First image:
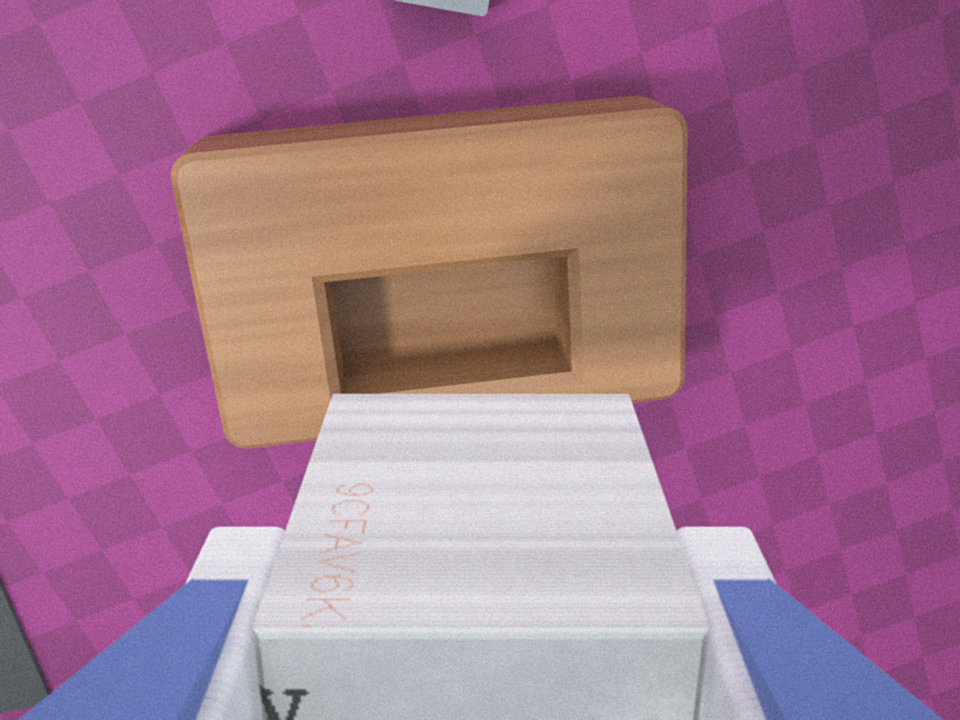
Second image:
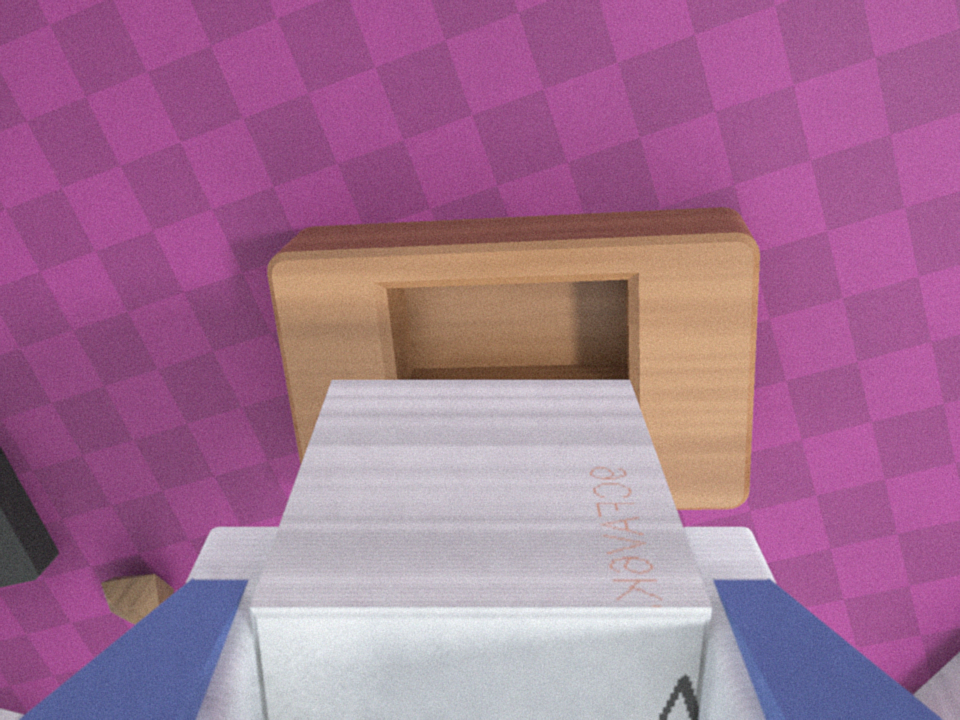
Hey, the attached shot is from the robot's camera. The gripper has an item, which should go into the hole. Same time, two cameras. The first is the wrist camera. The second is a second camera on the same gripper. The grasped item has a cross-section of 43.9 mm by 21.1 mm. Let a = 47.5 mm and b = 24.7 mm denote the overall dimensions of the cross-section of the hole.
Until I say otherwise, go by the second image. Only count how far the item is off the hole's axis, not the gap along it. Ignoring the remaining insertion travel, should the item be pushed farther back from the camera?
Yes.
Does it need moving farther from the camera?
Yes.
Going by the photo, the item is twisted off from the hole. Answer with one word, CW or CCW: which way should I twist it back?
CCW
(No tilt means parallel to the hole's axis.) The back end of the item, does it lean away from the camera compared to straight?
No
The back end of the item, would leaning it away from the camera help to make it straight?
Yes
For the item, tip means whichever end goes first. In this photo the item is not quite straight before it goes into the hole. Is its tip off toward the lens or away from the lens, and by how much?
Away from the lens, 2°
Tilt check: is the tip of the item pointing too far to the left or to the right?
left
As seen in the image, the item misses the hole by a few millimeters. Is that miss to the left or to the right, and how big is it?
To the left, 1 mm
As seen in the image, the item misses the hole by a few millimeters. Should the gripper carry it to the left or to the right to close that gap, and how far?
To the right, 1 mm
